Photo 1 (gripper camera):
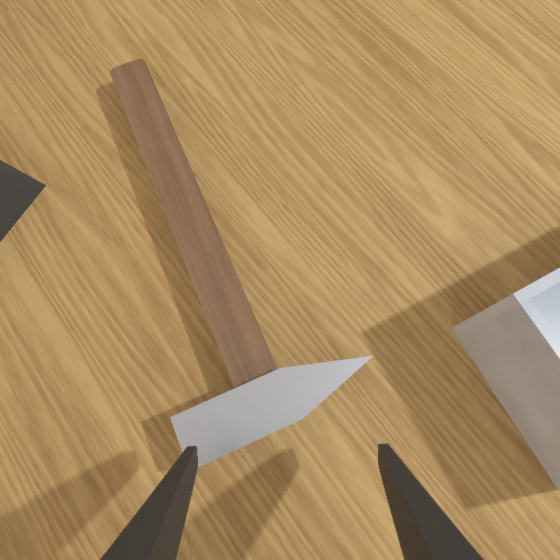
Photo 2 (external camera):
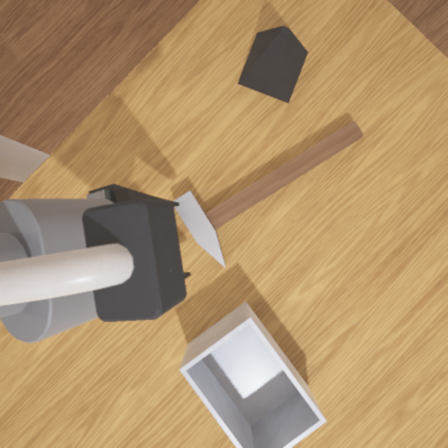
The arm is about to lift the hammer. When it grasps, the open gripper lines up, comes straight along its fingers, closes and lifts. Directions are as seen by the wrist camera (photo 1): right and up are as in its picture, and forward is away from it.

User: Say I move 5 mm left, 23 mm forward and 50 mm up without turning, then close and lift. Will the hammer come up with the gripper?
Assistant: No
